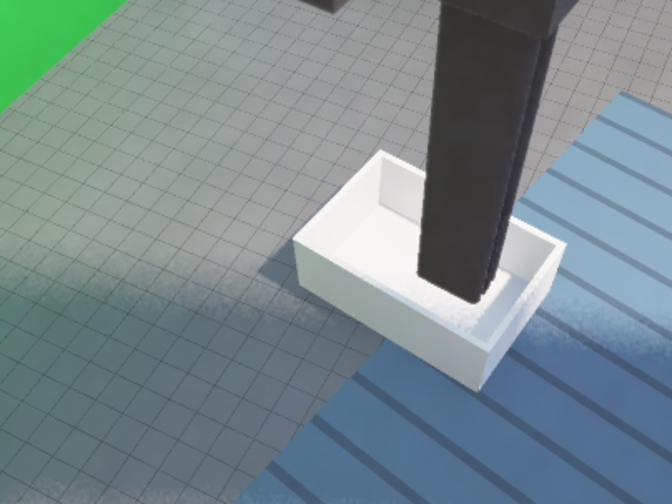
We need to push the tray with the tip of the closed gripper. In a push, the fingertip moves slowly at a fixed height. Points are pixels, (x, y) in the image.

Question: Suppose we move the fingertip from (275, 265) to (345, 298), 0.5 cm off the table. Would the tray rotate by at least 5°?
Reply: Yes
